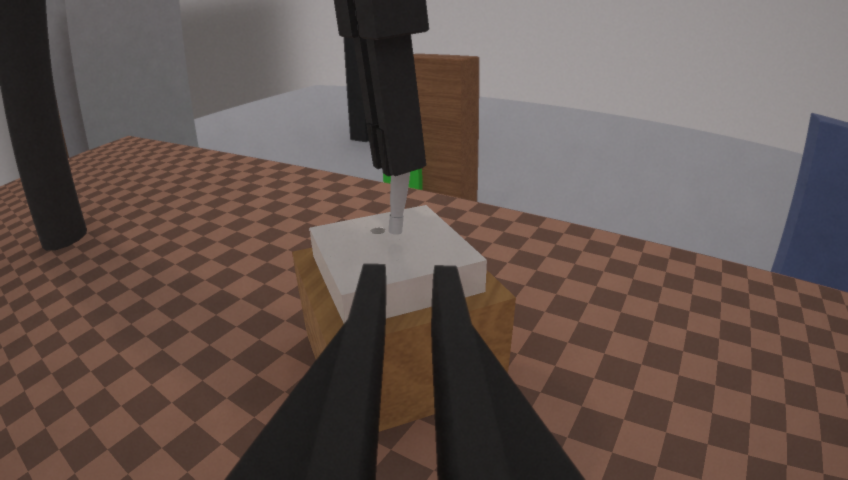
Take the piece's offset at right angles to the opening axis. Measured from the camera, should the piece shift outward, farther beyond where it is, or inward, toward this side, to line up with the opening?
Outward

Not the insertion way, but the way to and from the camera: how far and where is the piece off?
14 mm too close to the camera

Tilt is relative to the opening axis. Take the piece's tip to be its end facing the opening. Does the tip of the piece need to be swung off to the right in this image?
Yes.

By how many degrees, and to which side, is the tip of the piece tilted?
8° to the left

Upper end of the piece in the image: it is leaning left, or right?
right

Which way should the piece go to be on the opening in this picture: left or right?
left

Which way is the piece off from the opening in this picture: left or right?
right
